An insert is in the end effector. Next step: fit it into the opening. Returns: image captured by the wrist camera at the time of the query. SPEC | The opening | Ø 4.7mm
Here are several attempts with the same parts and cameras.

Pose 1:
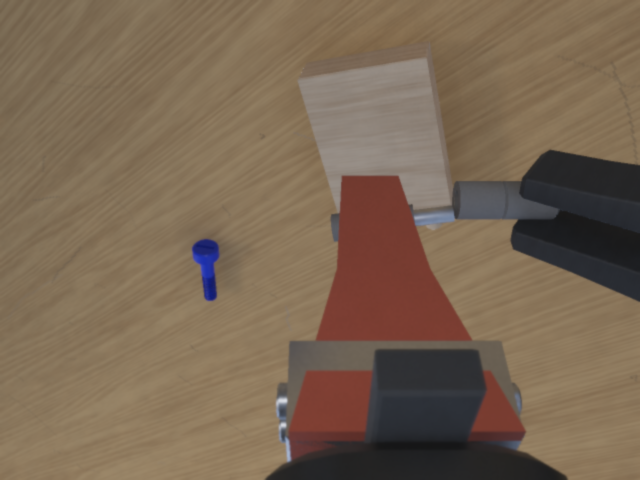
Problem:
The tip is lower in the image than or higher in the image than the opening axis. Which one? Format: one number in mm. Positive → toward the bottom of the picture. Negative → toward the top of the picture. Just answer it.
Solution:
+3.2
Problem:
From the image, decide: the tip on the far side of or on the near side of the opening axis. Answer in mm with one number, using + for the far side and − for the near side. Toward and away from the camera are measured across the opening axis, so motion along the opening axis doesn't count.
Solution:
+0.7
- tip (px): (453, 213)
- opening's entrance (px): (456, 200)

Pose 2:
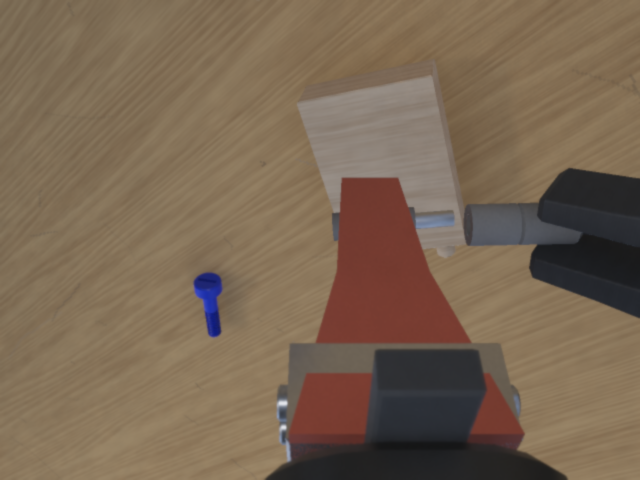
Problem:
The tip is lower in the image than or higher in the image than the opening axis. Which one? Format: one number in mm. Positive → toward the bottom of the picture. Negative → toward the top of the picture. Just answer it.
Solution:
-1.7
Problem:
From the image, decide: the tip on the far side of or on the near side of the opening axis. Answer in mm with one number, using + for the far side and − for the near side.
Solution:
+15.0
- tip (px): (453, 218)
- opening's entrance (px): (468, 225)

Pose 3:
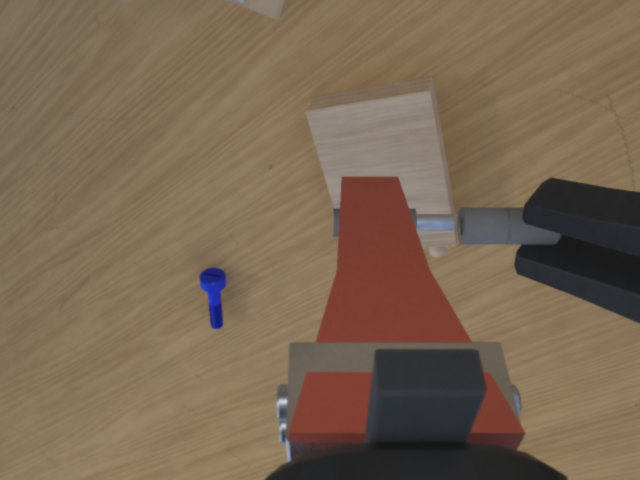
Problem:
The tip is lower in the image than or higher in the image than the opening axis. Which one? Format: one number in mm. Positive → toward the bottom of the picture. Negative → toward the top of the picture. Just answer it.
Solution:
-0.9
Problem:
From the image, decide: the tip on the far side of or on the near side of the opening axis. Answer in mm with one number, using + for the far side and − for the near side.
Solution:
-1.4
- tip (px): (452, 222)
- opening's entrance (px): (461, 226)

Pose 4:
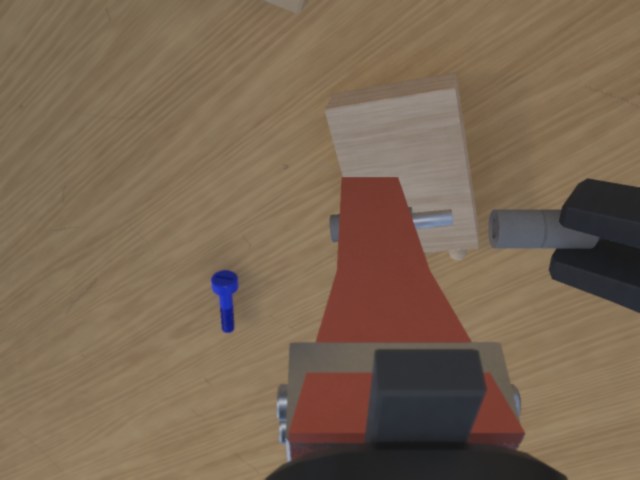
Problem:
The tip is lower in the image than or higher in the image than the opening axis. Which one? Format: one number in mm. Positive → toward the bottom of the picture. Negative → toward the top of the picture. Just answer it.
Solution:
-2.8
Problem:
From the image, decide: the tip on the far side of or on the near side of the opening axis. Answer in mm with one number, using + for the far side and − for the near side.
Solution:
+2.2
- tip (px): (452, 217)
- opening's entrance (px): (493, 228)
